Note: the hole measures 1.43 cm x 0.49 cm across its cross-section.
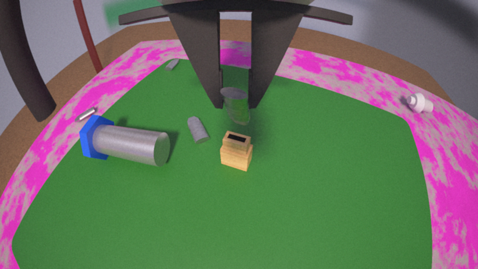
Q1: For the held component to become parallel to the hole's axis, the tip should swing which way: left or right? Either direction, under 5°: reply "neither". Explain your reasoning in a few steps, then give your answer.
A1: Tip at [240, 123]
30 mm back along its center line: [235, 100]
If it were straight, that would be at [241, 87]
The difference has a component of 6.2 px left
At about 1.76 px/mm, that's 6.2 / 1.76 = 3.5 mm
Its top leans asin(3.5 / 30) = 7° that way, so its tip points right
Answer: left
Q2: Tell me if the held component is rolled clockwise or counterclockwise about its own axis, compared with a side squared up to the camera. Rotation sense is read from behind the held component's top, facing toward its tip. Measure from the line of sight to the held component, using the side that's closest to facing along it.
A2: clockwise
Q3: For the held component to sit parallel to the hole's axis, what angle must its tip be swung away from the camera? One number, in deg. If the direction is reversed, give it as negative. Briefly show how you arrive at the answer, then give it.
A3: If it were straight, the held component would be seen about 46° from end-on
It's seen about 26° from end-on
Its top leans 46 - 26 = 20° toward the camera, so its tip points away from the camera
Answer: -20
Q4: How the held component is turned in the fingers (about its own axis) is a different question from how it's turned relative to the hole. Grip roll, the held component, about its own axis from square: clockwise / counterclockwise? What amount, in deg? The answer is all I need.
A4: clockwise, 20°
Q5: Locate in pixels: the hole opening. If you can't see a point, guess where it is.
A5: [236, 138]
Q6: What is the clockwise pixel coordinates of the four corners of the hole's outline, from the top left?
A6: [229, 133], [246, 138], [244, 142], [227, 137]
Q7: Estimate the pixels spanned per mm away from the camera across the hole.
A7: 1.0
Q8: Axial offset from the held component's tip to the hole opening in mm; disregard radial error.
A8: 18.2 mm
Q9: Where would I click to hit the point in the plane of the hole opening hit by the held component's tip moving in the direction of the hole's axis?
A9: [240, 140]
